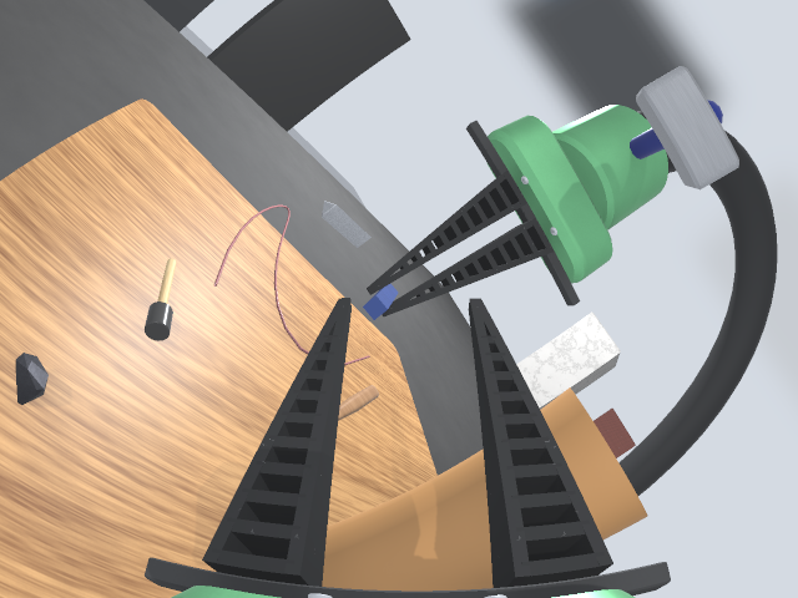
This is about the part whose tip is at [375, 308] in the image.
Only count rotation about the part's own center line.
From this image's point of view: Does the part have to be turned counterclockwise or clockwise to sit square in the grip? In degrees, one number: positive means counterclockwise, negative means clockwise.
-9
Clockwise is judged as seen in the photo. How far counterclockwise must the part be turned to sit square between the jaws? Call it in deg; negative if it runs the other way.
-9
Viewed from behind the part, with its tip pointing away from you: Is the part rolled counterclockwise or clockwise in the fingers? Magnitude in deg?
Clockwise, 9 degrees
